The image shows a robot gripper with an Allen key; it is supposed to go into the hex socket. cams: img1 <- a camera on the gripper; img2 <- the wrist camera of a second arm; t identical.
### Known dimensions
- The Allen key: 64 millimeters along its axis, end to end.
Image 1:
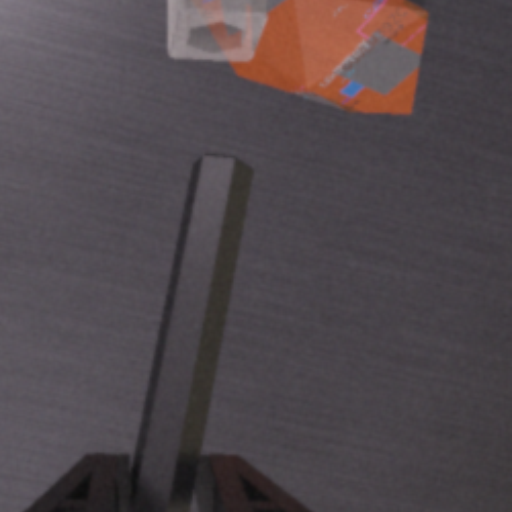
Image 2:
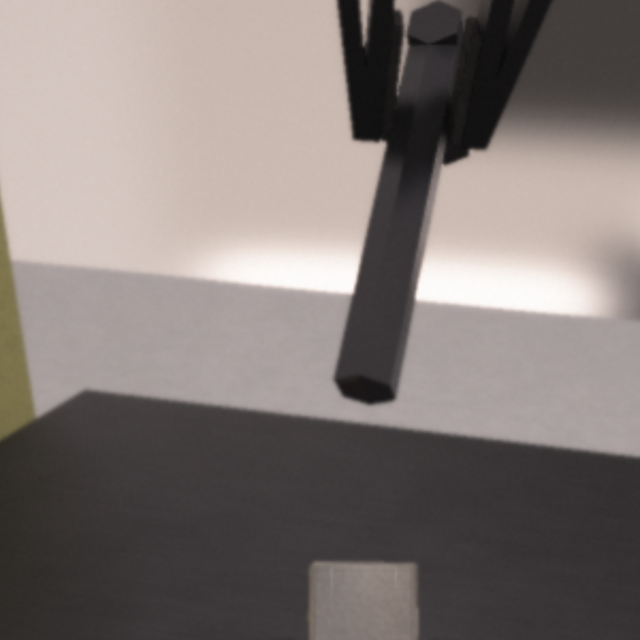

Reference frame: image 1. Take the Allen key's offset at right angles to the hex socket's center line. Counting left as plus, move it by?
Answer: 0.8 mm
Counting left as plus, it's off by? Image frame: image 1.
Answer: -0.8 mm
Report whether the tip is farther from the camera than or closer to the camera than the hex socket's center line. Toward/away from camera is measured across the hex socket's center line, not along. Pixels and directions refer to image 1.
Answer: closer
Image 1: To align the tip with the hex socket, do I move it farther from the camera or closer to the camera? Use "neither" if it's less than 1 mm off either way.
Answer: farther
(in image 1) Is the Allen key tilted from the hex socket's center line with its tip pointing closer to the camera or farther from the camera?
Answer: closer
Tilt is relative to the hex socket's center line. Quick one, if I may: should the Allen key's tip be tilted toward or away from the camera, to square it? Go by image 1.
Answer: Away
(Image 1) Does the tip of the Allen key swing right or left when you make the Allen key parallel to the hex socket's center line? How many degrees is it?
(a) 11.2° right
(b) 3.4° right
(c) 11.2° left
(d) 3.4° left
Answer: c
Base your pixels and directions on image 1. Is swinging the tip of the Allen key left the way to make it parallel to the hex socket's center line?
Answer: yes
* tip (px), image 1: (224, 163)
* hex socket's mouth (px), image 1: (216, 38)
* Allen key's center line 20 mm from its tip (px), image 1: (197, 299)
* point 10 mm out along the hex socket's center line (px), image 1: (217, 98)
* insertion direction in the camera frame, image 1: [0.01, -0.95, 0.30]
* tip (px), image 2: (364, 393)
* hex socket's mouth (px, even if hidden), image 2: (363, 567)
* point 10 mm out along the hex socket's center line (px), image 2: (364, 491)
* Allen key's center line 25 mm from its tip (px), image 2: (397, 232)
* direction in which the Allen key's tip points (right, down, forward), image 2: [-0.18, 0.94, -0.30]
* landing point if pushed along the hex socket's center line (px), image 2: (362, 564)
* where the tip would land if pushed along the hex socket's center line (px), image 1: (221, 23)
